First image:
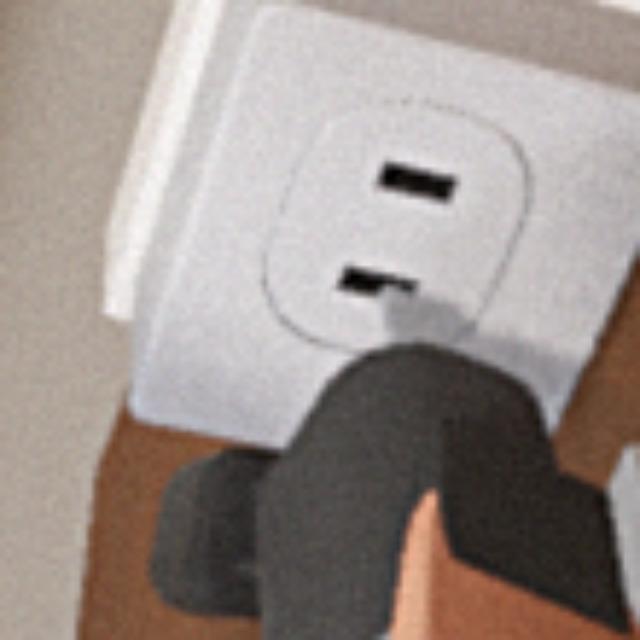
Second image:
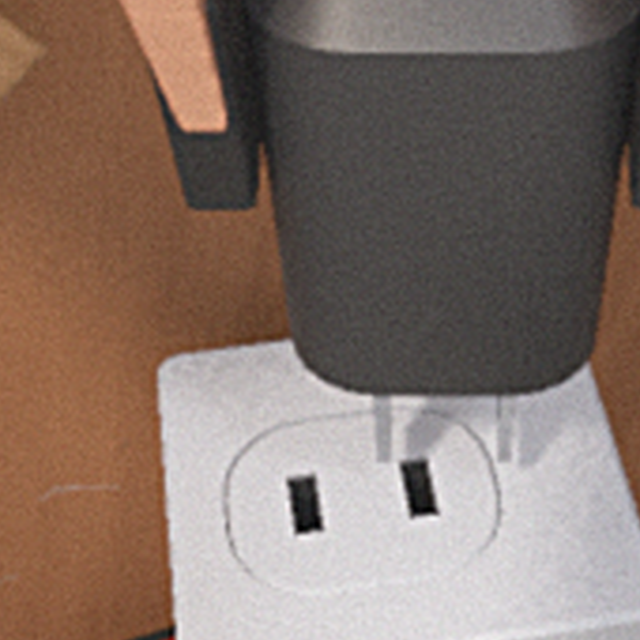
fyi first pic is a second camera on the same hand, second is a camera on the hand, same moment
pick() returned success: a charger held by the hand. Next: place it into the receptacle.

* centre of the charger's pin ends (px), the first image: (379, 346)
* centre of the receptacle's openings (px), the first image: (397, 235)
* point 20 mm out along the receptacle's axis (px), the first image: (419, 350)
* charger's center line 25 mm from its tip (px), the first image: (406, 509)
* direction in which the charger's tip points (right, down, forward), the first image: [-0.11, -0.51, 0.86]
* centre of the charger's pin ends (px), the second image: (444, 442)
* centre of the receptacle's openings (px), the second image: (362, 495)
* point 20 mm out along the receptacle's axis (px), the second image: (350, 371)
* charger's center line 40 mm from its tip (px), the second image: (444, 122)
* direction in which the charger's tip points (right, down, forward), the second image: [0.00, 0.53, 0.85]
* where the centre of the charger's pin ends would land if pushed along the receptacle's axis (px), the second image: (444, 479)
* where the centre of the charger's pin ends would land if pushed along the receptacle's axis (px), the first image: (373, 310)
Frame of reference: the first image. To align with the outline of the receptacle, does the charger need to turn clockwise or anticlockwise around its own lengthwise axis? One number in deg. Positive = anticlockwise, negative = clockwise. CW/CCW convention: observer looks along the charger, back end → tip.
10
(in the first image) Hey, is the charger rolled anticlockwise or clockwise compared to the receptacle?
clockwise
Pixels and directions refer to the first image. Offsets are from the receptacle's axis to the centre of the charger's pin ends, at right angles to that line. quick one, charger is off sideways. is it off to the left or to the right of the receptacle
to the left
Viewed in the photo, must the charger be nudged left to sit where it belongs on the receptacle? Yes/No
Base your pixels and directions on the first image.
No
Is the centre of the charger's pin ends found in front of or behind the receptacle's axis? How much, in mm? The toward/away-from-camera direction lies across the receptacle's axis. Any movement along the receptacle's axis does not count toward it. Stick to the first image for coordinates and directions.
behind, 8.6 mm
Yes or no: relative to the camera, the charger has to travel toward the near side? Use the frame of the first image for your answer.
Yes
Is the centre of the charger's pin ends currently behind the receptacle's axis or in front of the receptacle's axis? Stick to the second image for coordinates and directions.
behind
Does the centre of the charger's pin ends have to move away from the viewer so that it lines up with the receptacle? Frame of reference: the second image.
no
